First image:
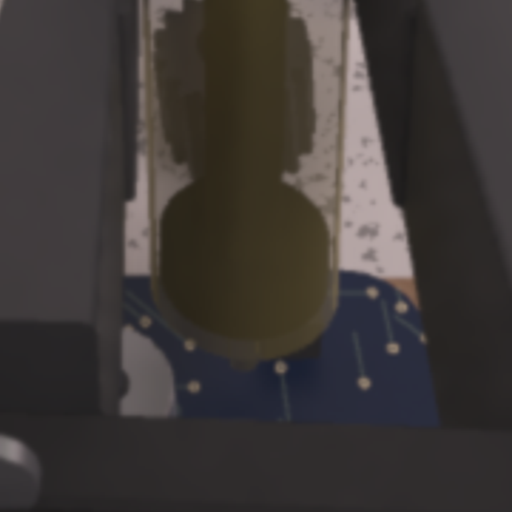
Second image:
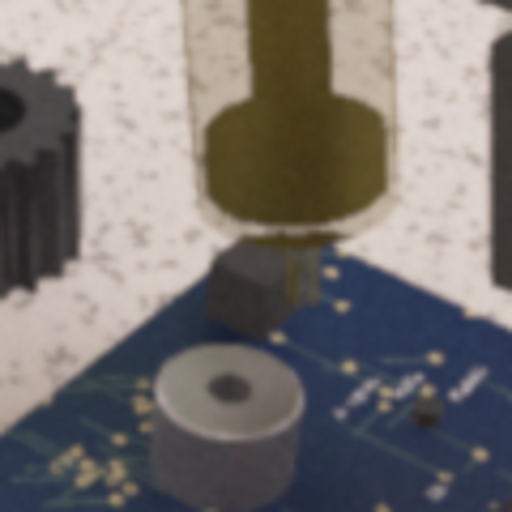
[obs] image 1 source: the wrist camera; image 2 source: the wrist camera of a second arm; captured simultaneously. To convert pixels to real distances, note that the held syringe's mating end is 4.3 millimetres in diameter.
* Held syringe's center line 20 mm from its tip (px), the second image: [294, 131]
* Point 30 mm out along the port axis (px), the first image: [102, 231]

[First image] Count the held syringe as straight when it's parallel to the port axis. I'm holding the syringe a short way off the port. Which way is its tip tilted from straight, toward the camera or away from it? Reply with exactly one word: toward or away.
toward

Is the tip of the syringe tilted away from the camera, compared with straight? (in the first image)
No
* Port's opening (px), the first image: [109, 383]

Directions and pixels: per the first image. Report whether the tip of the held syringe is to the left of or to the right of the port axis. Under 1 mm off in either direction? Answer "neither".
Right

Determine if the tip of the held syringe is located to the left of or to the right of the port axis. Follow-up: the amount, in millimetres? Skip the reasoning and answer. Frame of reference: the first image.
Right, 15.6 mm
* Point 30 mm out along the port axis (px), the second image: [258, 144]

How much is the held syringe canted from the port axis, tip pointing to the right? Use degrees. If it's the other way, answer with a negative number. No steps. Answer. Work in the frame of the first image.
+0.8

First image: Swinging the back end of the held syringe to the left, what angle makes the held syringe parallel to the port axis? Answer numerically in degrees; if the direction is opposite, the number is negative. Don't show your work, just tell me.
-0.8
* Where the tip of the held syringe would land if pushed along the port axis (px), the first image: [242, 367]
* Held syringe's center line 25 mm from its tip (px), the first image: [243, 198]

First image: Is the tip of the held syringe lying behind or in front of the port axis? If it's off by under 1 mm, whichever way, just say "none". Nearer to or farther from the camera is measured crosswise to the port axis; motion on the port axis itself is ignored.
Behind

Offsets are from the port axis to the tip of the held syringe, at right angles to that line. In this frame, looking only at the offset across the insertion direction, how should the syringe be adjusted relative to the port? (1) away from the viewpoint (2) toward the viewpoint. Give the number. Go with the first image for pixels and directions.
2
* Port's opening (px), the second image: [230, 388]
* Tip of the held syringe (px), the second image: [303, 298]
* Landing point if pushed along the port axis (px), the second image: [301, 310]
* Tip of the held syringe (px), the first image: [242, 359]
